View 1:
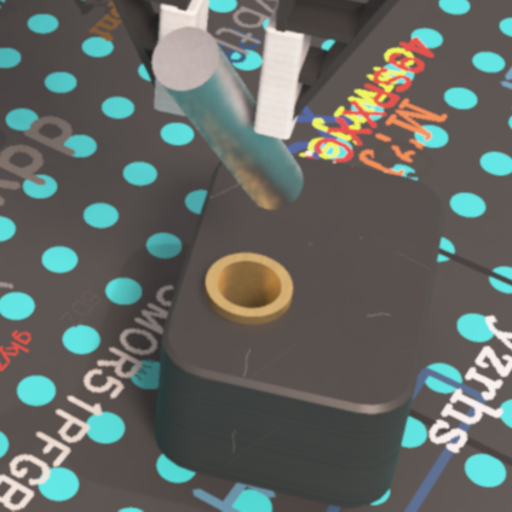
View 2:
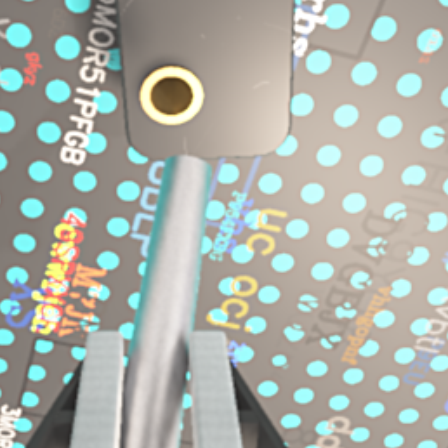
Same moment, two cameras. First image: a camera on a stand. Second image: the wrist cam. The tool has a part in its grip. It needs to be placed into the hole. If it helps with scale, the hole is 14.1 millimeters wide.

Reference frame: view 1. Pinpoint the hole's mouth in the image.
[249, 284]
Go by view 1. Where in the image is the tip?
[274, 182]
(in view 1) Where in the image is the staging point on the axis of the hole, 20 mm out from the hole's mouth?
[257, 219]
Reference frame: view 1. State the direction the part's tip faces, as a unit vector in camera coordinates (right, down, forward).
[0.36, 0.33, 0.87]
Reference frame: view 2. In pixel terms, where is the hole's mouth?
[171, 96]
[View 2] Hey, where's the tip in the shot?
[188, 166]
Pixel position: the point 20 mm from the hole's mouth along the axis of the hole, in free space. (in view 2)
[174, 128]
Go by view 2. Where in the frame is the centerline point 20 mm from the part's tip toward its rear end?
[174, 253]
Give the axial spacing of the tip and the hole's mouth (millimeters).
34.1
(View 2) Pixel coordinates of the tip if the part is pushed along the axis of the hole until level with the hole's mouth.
[181, 103]
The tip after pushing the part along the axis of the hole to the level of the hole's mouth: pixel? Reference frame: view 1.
[259, 295]
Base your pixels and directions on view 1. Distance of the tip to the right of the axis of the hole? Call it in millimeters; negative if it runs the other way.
2.5
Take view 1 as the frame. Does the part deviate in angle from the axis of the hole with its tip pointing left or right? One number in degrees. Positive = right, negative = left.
15
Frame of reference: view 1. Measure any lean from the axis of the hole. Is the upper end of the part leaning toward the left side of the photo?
Yes
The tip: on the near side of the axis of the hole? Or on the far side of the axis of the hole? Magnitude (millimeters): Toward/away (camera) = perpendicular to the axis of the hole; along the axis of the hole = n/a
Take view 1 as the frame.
2.9 mm to the near side
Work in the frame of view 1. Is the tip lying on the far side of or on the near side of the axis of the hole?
Near side
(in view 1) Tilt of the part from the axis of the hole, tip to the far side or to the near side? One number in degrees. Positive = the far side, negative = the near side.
30
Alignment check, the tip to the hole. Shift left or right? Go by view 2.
Left
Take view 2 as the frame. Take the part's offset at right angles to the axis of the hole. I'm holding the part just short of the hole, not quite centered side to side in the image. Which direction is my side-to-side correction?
Leftward.
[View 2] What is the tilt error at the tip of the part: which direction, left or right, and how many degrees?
Right, 14°
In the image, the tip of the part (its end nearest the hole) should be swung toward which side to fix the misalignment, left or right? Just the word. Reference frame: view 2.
left
